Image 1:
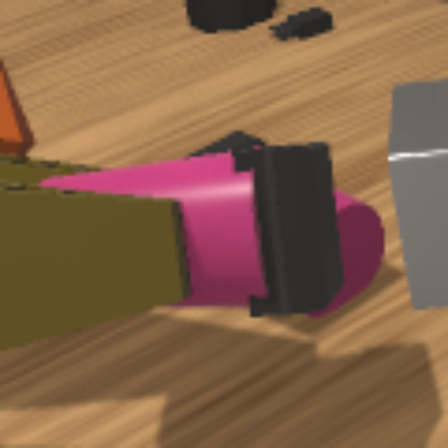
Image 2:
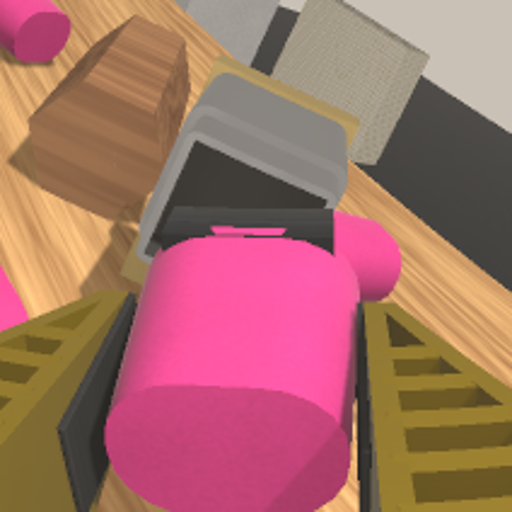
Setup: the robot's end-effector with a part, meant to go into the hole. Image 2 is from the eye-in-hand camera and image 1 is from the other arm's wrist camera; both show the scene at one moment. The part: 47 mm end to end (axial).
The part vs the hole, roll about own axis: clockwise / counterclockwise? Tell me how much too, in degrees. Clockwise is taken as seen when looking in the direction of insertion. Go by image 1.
25 degrees counterclockwise

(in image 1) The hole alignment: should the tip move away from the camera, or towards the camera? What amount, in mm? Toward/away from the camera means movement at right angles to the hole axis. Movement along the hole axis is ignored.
5 mm away

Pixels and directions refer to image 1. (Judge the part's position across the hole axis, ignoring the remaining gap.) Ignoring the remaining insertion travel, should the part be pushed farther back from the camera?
Yes.

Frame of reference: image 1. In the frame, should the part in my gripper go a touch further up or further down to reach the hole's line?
up

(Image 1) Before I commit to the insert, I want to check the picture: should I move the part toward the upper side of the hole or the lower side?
Move it toward the upper side in the picture.

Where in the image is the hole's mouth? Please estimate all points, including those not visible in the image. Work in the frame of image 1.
(402, 194)

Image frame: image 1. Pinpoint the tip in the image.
(328, 220)

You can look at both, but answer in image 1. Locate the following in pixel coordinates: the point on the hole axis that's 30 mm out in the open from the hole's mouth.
(228, 210)

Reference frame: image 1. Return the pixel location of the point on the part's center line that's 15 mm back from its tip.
(239, 227)

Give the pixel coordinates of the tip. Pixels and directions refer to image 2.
(256, 274)

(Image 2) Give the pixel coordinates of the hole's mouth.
(233, 229)

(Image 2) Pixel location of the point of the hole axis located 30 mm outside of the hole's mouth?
(205, 313)

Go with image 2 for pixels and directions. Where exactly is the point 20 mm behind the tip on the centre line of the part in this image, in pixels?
(245, 337)

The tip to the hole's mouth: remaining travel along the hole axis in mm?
12 mm

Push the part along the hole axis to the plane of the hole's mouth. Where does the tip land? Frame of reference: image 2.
(263, 243)

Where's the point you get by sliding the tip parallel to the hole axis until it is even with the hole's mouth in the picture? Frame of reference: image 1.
(402, 213)

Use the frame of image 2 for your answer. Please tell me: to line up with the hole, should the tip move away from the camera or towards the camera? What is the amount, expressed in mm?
1 mm towards

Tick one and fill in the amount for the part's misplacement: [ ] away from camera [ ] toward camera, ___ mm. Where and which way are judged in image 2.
Away from camera, 1 mm

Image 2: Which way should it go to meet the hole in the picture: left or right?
Left

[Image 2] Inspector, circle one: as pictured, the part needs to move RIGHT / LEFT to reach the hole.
Left
